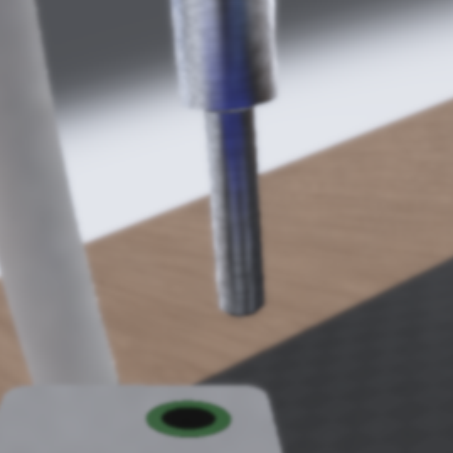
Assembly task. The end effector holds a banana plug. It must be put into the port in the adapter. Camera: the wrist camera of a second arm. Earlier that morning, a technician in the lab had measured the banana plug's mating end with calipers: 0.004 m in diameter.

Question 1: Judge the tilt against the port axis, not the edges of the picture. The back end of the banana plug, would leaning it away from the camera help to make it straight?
Yes

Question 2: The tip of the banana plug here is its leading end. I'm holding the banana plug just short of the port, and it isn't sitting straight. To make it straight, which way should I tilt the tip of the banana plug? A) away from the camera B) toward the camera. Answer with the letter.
B

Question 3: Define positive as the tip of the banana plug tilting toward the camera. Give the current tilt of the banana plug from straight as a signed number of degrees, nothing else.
-7

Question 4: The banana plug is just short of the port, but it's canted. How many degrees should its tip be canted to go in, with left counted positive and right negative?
+5°

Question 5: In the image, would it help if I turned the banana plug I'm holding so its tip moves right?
No

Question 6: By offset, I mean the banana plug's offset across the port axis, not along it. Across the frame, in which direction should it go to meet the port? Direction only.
left

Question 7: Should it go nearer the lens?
Yes
